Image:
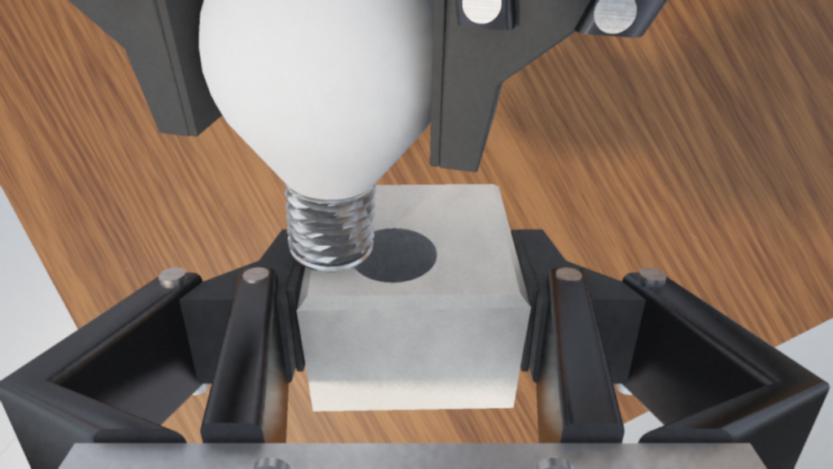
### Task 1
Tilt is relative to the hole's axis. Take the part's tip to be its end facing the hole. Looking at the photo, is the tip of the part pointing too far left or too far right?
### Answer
It's pointing too far left.

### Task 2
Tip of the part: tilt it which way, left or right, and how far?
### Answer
4.2° to the right

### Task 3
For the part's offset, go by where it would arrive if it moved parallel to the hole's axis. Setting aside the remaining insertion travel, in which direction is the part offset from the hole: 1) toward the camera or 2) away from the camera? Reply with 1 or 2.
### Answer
2

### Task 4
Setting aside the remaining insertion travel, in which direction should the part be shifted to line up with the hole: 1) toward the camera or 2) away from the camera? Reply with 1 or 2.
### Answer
1

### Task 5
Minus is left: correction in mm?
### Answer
12.3 mm

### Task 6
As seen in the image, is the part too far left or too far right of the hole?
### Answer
Too far left

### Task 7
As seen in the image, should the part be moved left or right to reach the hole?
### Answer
Right
